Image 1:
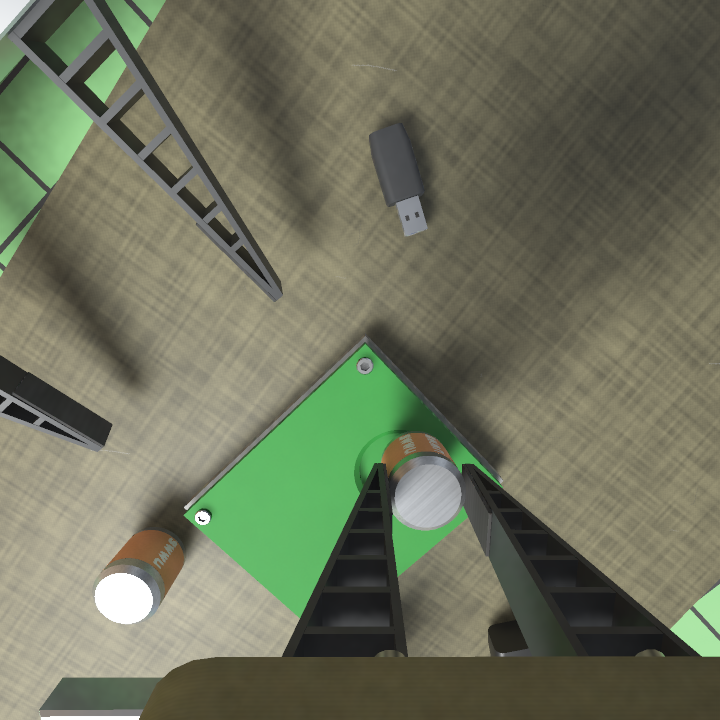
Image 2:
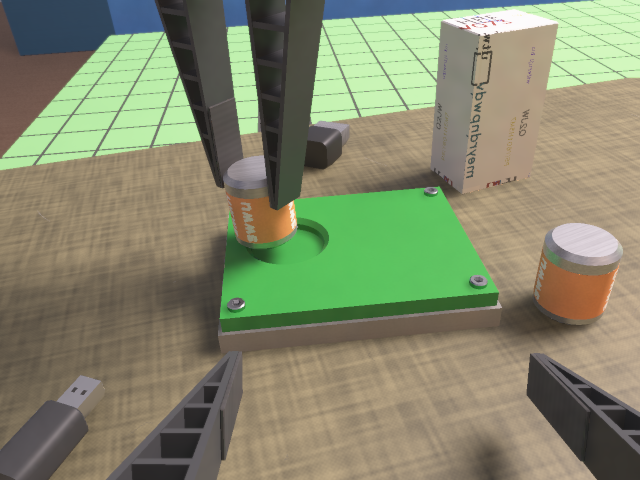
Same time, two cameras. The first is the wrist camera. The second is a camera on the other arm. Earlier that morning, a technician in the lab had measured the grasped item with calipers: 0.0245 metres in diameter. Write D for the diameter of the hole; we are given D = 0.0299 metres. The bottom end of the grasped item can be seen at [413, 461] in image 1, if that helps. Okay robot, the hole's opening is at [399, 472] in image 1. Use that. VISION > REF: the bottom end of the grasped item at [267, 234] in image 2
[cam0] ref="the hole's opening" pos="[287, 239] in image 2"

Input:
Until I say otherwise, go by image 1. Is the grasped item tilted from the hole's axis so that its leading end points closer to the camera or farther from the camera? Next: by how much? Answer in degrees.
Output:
farther, 1°
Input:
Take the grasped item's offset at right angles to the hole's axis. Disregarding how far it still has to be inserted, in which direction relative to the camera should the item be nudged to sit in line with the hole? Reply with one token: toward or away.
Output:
away
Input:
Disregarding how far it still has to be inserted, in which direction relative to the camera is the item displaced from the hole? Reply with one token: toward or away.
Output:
toward
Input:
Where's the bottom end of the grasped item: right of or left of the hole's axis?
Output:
right
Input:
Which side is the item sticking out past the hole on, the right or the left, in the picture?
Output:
right
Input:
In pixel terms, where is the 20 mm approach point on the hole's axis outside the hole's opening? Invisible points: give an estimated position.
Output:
[403, 497]
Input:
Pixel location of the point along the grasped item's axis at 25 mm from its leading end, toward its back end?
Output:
[425, 490]
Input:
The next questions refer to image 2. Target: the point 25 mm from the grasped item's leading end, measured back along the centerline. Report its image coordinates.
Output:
[257, 179]
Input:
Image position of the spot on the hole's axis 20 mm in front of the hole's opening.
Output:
[282, 196]
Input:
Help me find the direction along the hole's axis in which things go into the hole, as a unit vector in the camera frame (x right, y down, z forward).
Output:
[0.05, 0.83, 0.56]
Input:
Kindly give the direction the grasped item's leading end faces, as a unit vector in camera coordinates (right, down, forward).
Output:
[0.10, 0.82, 0.56]
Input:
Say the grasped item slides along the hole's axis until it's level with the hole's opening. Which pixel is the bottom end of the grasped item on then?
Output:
[268, 242]
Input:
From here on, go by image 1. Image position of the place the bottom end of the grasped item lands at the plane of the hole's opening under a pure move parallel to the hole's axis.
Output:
[412, 457]
